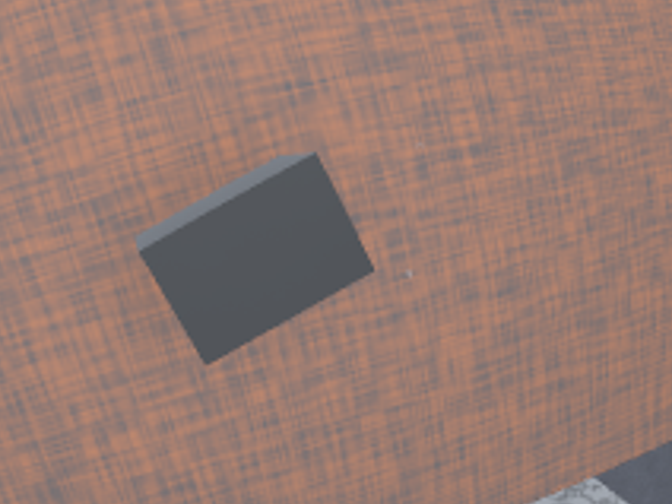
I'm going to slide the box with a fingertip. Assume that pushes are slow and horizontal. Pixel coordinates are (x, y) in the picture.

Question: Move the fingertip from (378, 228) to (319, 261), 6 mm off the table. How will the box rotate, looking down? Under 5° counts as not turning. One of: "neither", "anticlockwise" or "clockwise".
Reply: clockwise
